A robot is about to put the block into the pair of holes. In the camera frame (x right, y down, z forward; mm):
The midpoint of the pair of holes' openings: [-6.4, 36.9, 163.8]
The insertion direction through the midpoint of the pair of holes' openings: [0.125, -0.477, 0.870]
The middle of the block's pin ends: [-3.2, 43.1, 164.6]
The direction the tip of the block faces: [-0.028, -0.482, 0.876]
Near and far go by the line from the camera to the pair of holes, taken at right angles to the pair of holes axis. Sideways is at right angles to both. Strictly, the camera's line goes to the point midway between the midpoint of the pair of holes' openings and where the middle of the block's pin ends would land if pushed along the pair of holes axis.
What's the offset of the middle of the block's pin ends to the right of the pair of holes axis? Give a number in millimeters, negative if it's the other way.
4.4
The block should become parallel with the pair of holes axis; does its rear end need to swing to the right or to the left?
Left
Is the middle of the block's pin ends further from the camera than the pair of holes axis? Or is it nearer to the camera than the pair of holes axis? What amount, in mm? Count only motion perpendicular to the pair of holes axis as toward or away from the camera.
Further, 5.2 mm
